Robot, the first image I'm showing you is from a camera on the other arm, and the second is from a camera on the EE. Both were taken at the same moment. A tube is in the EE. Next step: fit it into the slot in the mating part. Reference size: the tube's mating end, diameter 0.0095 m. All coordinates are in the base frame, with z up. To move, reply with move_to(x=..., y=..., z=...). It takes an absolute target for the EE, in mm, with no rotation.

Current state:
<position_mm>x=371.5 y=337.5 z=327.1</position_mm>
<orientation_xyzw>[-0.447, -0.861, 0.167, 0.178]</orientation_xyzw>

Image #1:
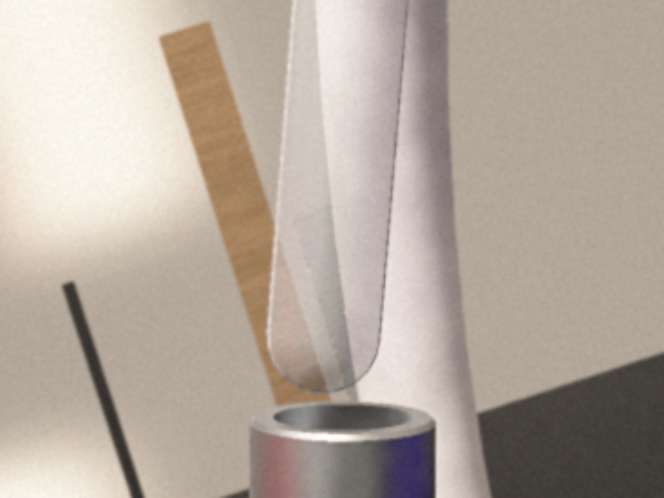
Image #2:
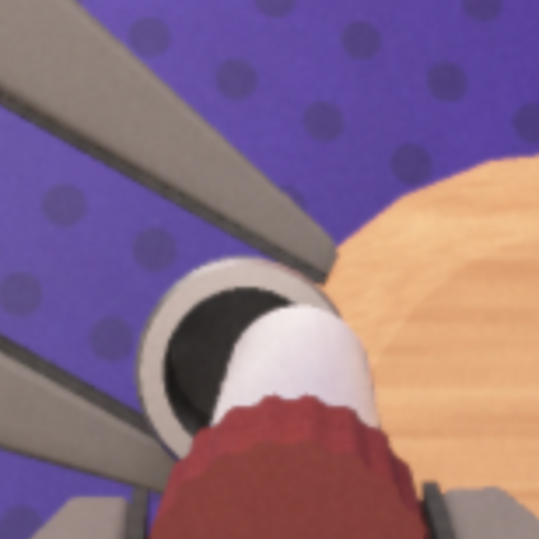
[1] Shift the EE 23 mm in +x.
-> move_to(x=394.5, y=337.5, z=327.1)
